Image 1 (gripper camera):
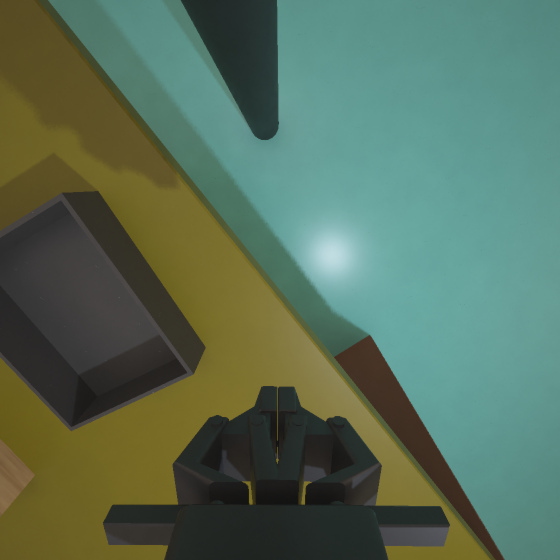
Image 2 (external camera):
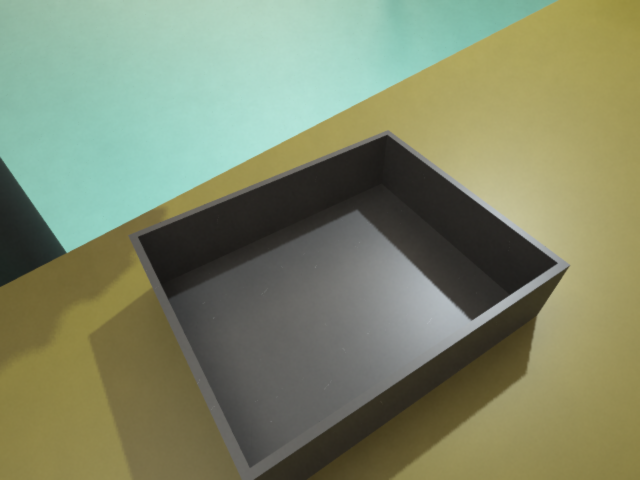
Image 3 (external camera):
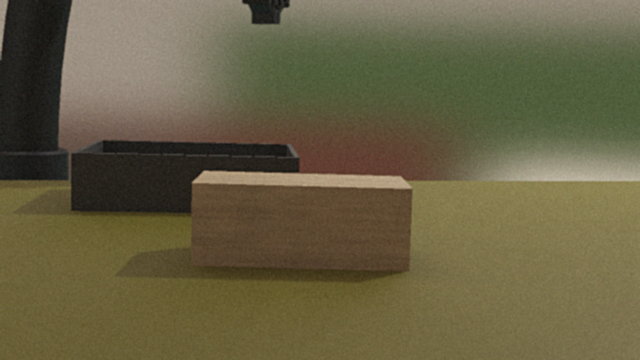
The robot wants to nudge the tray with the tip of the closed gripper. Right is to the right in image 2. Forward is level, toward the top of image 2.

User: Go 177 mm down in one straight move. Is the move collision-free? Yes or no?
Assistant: No
